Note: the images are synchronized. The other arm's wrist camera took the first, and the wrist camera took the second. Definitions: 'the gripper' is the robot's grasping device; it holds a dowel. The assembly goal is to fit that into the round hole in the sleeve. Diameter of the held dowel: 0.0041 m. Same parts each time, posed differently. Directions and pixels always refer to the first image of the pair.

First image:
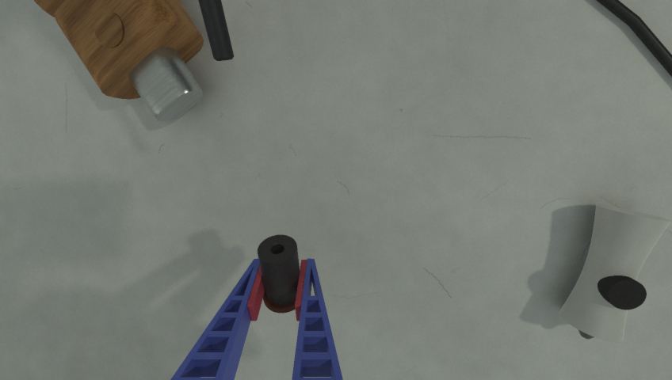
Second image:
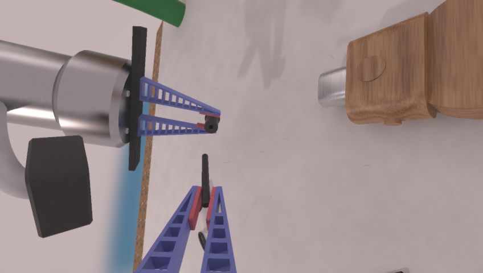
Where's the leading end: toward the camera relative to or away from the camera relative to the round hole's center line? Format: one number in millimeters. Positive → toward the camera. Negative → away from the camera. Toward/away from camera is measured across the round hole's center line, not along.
0.0

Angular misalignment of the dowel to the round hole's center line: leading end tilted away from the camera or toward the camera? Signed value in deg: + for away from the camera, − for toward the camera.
-6

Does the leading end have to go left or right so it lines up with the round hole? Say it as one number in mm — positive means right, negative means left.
+4.5

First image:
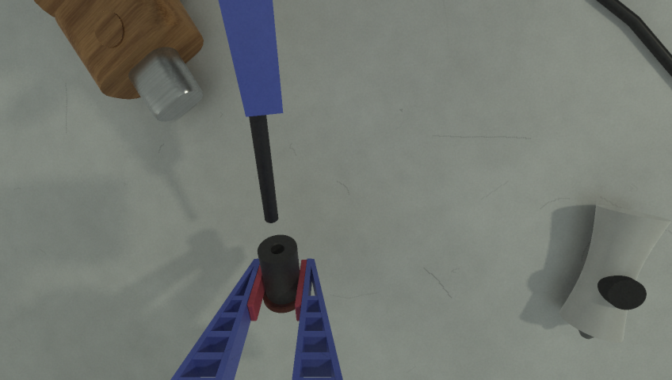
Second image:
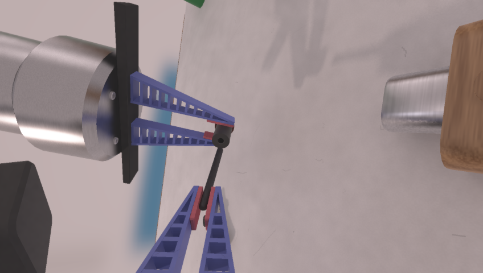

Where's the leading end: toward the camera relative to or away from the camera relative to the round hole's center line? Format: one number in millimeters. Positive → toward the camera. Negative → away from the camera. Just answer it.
-1.3

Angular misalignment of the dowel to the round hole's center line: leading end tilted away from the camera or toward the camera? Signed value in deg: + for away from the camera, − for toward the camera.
+2

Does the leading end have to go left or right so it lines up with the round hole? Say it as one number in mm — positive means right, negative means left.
+0.3

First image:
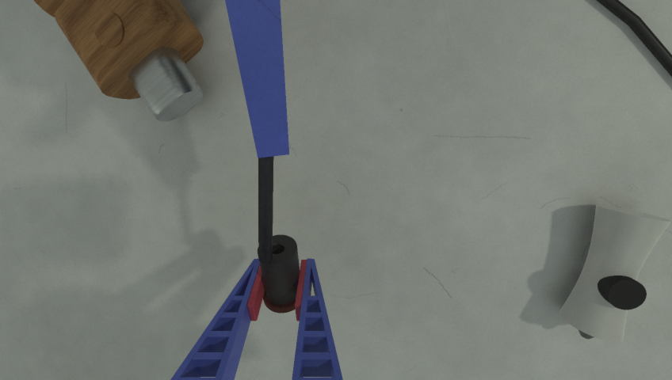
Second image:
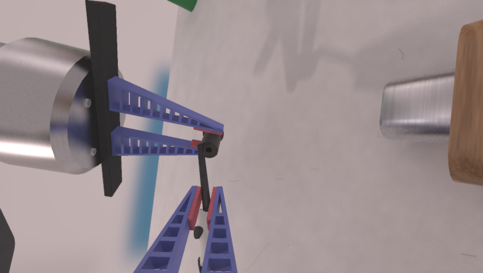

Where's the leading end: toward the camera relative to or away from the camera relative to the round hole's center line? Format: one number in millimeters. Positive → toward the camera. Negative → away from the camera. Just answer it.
+4.6

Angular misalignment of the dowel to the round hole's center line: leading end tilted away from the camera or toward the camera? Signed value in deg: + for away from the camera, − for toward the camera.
-14

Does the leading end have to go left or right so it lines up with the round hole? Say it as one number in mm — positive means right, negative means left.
+4.2

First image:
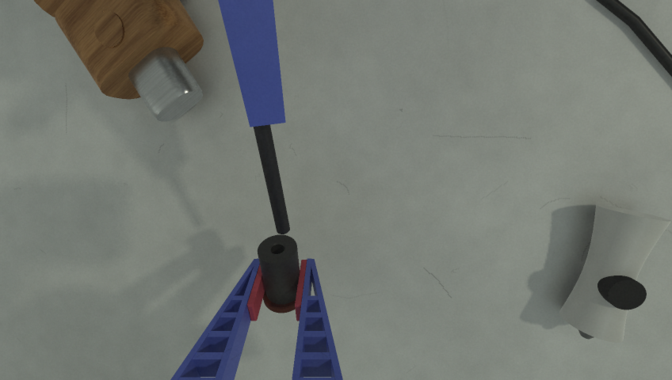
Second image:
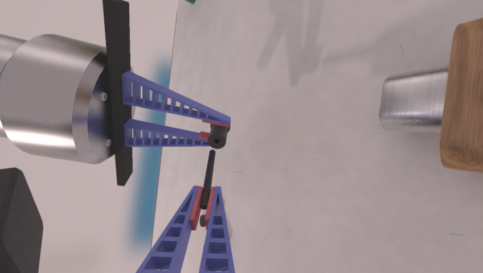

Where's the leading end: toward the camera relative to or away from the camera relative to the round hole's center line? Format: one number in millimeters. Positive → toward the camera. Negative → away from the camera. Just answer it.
+1.9

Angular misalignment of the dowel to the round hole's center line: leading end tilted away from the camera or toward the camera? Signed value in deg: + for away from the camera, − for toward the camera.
-4

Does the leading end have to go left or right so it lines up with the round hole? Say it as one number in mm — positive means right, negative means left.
-2.7
